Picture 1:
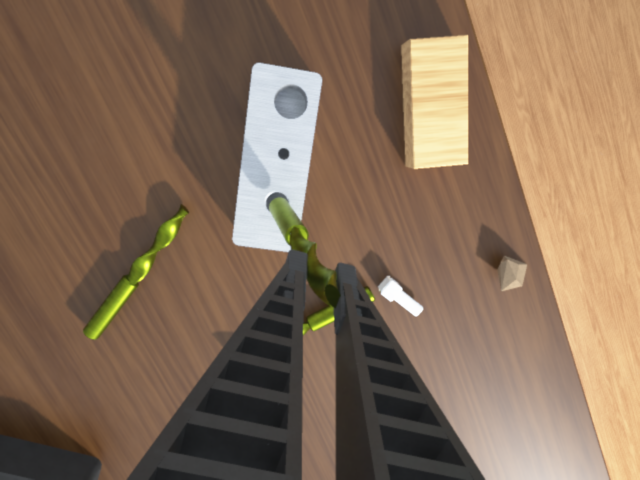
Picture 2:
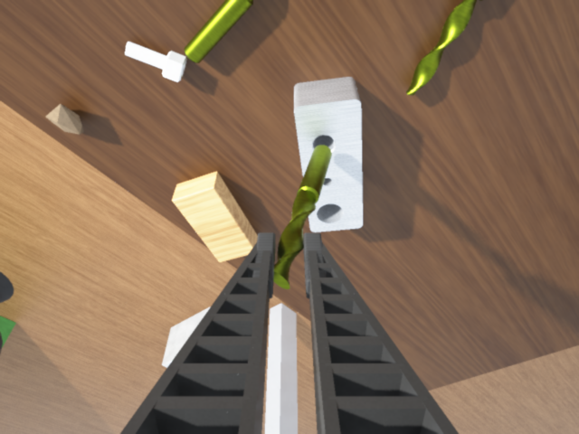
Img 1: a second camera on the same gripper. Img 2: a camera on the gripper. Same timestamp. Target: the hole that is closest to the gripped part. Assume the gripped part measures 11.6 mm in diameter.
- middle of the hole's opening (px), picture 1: [277, 203]
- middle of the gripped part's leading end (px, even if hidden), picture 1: [278, 206]
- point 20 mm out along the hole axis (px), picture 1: [276, 209]
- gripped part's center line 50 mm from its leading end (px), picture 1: [298, 238]
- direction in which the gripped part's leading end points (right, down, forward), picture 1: [-0.26, -0.36, 0.89]
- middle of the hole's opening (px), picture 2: [323, 145]
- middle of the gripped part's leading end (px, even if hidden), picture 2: [322, 152]
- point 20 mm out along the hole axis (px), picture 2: [326, 164]
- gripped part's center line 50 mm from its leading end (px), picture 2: [306, 199]
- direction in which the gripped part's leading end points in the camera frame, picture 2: [0.22, -0.60, 0.77]
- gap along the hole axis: 8.4 mm
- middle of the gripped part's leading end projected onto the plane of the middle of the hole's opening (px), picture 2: [321, 144]
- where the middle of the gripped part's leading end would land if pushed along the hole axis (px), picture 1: [279, 204]

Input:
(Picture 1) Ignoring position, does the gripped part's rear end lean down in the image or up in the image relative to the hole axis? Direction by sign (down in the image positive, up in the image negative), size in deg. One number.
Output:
8

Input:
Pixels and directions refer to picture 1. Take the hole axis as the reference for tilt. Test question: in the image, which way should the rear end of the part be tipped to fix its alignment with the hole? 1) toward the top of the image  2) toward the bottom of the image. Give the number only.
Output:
1

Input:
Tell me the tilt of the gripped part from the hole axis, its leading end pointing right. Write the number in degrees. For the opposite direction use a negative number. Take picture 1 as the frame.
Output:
-11
